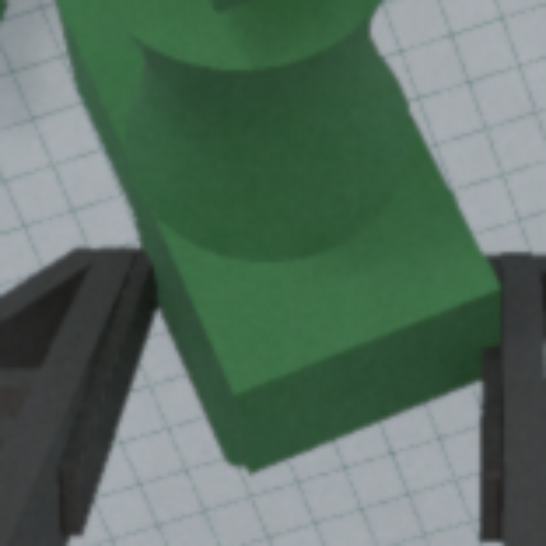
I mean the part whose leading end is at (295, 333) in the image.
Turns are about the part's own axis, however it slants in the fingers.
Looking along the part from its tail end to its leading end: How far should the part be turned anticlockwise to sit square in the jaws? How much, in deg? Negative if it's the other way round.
-25
